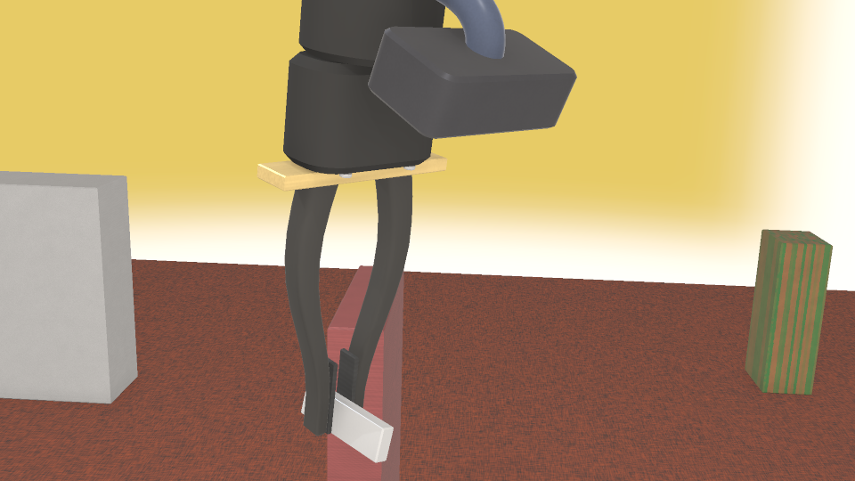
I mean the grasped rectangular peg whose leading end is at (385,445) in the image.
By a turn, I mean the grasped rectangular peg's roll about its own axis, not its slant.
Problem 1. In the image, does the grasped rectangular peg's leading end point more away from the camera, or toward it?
toward
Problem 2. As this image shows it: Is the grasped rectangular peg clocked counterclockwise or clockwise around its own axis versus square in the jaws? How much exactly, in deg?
clockwise, 12°
